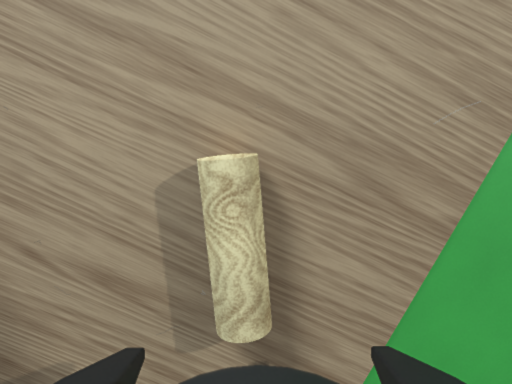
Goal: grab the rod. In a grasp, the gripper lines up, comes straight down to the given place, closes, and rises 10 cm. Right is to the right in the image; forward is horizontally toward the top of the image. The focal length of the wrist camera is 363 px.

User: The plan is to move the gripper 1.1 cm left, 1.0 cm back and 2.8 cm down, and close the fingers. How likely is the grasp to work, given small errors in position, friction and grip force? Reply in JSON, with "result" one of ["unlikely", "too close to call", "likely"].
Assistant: {"result": "unlikely"}
